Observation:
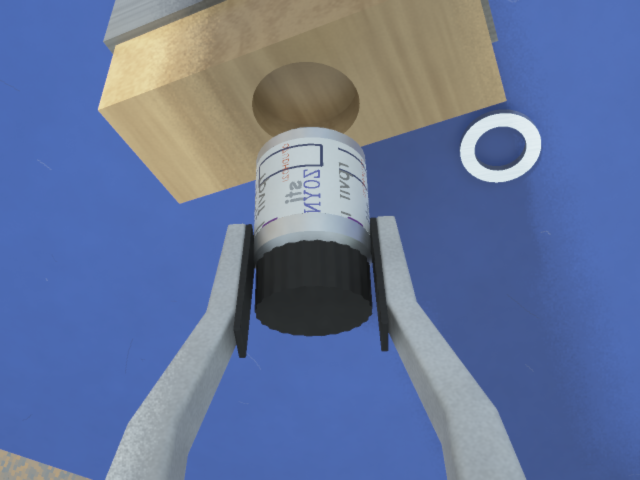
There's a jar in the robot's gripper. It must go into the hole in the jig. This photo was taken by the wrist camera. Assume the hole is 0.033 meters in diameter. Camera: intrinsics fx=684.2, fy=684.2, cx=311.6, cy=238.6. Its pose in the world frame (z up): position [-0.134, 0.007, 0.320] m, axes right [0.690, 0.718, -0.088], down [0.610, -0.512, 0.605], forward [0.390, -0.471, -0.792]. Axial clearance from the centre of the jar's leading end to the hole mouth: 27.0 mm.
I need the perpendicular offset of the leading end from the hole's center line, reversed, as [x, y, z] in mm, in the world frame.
[2.3, -4.0, -1.0]

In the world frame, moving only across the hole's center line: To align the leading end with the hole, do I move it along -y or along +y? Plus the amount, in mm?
-y, 4 mm

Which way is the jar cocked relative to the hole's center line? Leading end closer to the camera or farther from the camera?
closer

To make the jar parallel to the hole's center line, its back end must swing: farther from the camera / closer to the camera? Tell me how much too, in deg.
closer, 7 degrees

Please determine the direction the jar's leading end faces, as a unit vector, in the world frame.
[-0.33, 0.18, -0.93]

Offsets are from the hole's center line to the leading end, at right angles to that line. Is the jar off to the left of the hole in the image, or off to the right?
It's off to the right.

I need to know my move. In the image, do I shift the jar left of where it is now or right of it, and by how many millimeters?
Left of it, 1 mm

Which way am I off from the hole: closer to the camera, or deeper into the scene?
Closer to the camera.

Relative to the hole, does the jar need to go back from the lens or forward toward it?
Back from the lens, 5 mm.
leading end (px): (310, 157)
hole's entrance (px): (305, 106)
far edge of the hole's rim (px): (306, 145)
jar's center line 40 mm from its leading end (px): (313, 286)
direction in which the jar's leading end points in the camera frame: [-0.01, -0.85, 0.52]
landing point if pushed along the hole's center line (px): (309, 94)
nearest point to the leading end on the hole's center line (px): (306, 169)
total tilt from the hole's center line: 7 degrees
